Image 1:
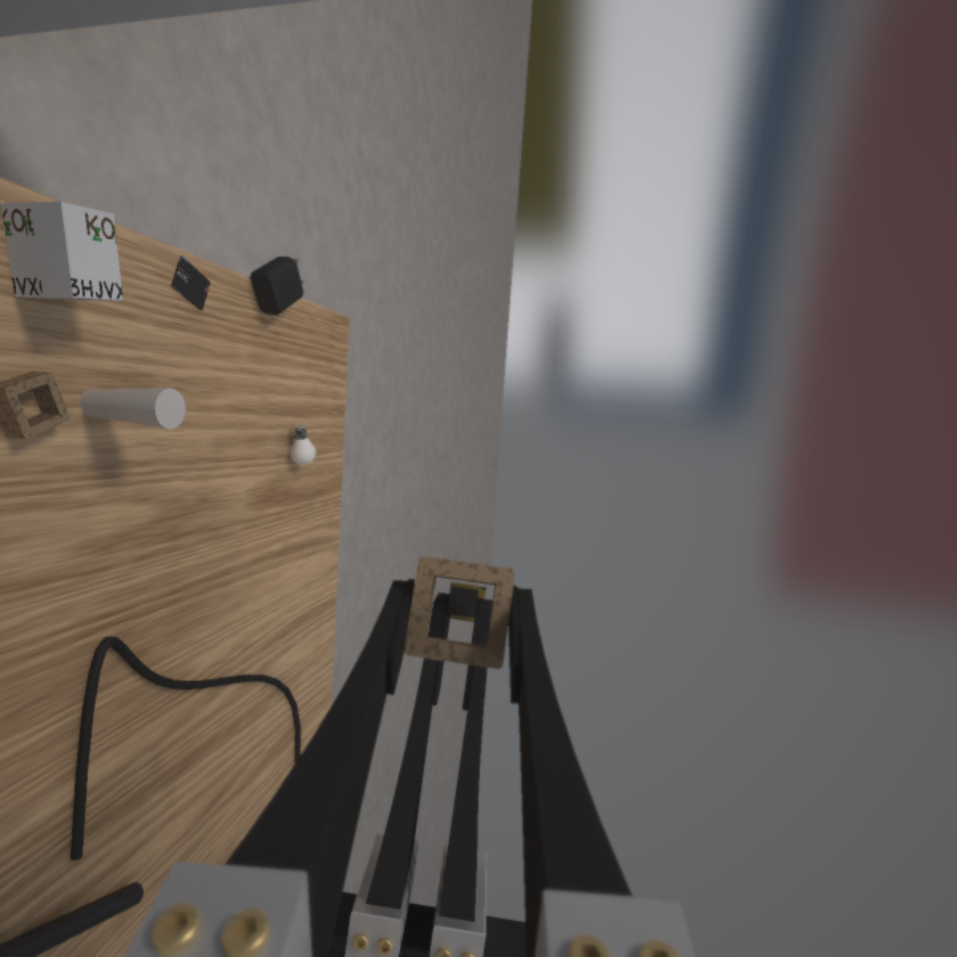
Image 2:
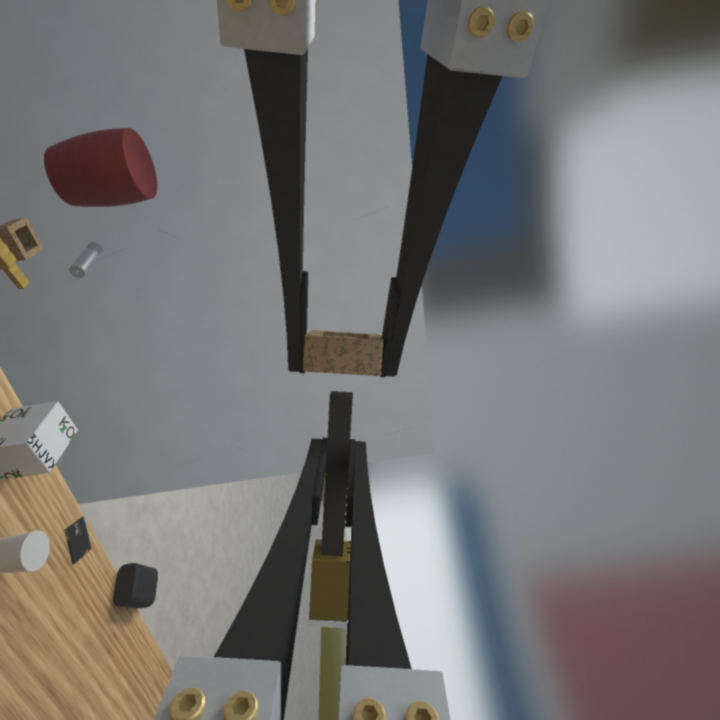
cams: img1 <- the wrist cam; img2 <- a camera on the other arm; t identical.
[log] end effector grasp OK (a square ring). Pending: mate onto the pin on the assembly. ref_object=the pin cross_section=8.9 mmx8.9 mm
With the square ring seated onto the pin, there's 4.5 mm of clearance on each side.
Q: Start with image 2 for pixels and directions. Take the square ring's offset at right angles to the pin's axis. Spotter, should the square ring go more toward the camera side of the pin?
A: No
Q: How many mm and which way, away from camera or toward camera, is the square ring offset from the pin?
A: 2.7 mm toward the camera.
